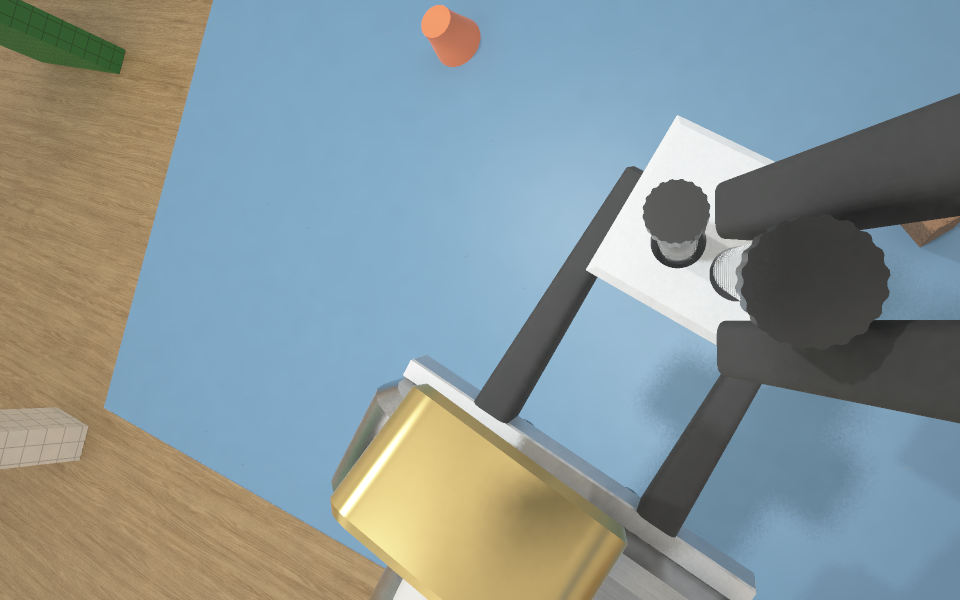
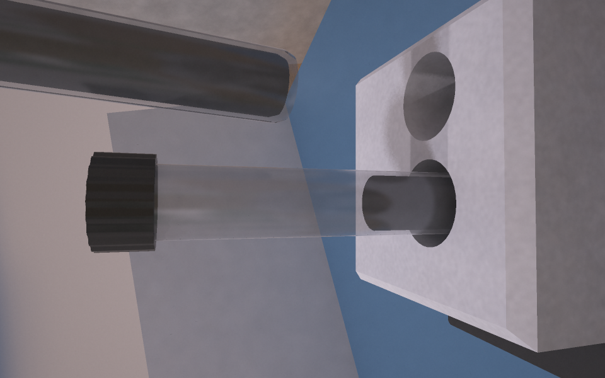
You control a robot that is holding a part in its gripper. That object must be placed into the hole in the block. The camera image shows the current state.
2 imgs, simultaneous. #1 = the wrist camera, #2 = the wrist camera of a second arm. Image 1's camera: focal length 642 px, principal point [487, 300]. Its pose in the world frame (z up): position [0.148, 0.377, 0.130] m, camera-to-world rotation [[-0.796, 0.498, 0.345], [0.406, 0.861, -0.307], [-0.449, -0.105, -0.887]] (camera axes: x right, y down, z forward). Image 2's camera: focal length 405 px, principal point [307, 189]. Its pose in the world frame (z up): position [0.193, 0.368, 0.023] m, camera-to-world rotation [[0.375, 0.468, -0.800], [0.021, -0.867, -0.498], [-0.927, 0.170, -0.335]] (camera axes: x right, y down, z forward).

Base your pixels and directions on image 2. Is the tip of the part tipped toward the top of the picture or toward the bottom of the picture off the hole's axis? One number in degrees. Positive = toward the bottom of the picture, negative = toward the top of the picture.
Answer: 4
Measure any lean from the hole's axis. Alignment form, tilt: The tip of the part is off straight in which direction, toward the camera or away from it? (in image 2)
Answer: The tip is off straight by 3° away from the camera.
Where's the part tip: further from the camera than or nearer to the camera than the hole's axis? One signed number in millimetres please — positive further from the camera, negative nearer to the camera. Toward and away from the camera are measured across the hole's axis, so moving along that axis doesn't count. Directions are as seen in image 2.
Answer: -2
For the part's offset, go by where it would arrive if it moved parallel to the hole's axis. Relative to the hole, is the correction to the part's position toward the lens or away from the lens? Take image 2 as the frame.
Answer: Away from the lens
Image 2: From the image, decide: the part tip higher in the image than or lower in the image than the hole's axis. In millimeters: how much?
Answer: 1 mm lower
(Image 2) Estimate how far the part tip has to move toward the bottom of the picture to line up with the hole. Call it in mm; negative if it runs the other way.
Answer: -1
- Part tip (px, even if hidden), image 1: [737, 271]
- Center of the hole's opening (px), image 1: [738, 274]
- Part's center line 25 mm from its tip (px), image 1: [751, 273]
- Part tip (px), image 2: [286, 88]
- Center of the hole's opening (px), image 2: [426, 97]
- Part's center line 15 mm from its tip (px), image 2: [144, 64]
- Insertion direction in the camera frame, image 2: [0.95, 0.01, 0.31]
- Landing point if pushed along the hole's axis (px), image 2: [434, 102]
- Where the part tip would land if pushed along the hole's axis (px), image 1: [729, 278]
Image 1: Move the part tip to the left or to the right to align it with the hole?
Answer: Right
